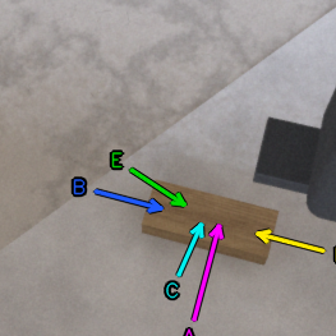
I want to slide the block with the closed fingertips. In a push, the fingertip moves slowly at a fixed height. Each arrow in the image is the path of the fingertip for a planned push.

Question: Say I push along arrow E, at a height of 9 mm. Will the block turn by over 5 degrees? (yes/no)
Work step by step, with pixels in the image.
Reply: The push goes from [131, 170] to [183, 204].
In the image, it goes mostly right.
The center of mass is at [209, 222].
The push's line passes through the center of mass.
Pushing right, through the center of mass, slides it with almost no turn.
Answer: no
